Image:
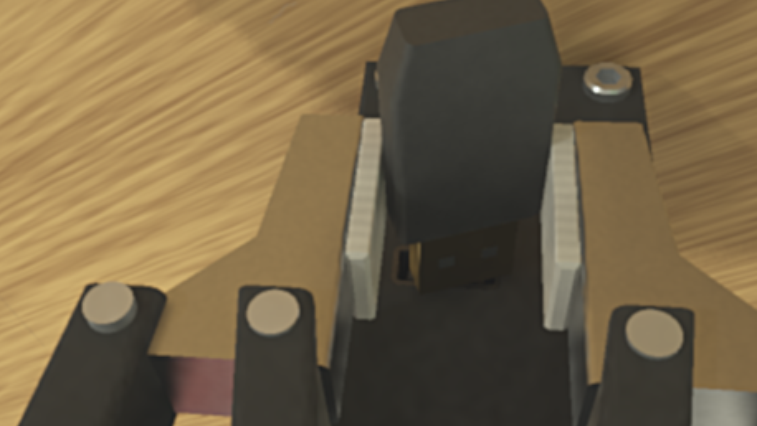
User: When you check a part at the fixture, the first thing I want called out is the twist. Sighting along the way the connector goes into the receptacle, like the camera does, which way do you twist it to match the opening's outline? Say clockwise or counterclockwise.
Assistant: clockwise

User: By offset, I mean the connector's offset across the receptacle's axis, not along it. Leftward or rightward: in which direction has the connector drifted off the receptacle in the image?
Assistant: Rightward

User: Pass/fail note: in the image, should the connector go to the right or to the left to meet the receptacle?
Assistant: To the left

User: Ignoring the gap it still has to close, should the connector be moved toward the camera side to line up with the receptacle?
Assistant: No

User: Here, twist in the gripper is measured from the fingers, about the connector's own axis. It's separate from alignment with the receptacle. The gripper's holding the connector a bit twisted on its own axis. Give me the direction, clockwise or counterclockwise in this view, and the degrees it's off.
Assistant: Counterclockwise, 20°

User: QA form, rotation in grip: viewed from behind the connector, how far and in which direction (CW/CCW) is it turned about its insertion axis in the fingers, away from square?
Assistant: 20° CCW
